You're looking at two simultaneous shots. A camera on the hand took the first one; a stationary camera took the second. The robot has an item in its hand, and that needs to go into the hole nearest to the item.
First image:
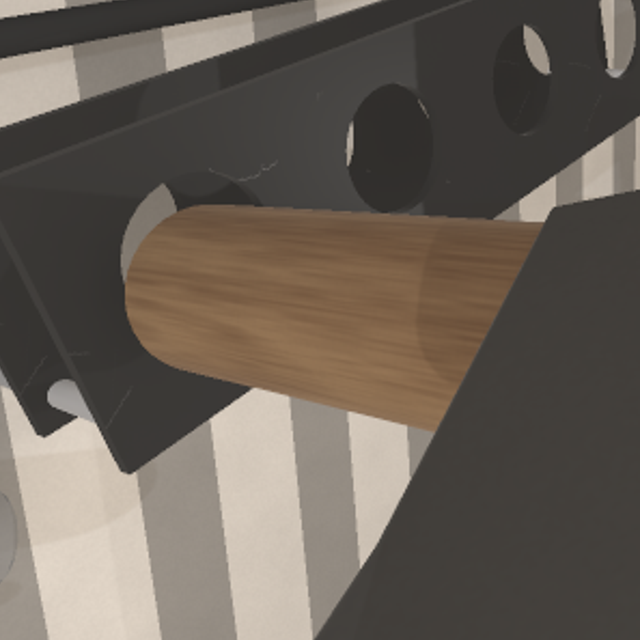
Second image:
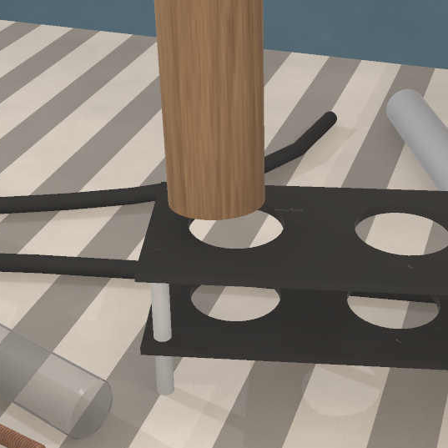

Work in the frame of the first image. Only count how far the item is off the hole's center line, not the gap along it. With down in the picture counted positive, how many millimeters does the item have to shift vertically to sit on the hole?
-5 mm
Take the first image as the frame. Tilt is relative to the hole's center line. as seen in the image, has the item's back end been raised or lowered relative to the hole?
it's been raised.
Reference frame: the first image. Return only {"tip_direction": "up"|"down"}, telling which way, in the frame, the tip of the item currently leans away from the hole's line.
{"tip_direction": "down"}
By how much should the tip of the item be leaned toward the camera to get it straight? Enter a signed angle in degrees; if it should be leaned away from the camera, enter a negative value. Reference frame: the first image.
6°
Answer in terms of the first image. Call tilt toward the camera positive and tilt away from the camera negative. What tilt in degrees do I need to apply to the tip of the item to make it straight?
+6°
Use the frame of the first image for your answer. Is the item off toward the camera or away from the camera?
toward the camera
